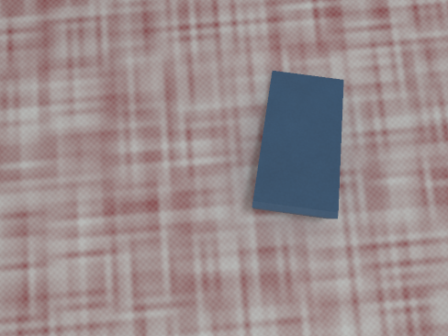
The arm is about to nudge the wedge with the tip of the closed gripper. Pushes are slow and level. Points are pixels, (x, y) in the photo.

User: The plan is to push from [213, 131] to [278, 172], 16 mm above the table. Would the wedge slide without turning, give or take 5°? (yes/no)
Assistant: no
